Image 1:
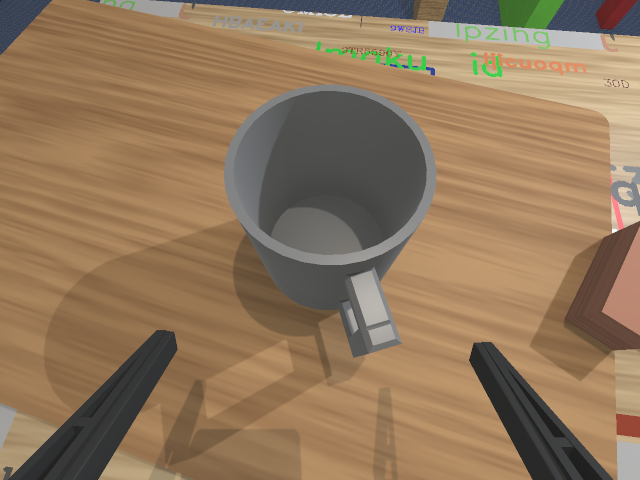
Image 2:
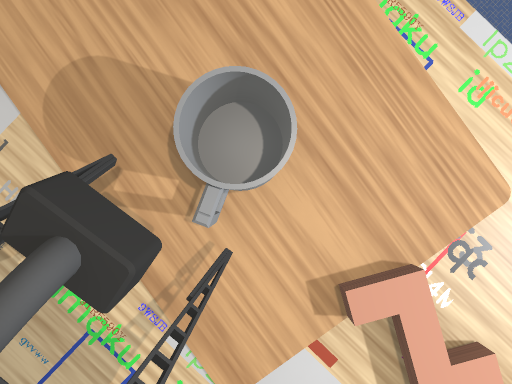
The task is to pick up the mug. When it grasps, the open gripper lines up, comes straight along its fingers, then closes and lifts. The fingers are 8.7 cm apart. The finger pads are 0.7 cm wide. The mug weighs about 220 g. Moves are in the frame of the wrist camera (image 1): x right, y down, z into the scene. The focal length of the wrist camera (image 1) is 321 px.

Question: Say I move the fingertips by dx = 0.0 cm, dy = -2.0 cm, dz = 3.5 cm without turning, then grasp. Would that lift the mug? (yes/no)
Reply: yes
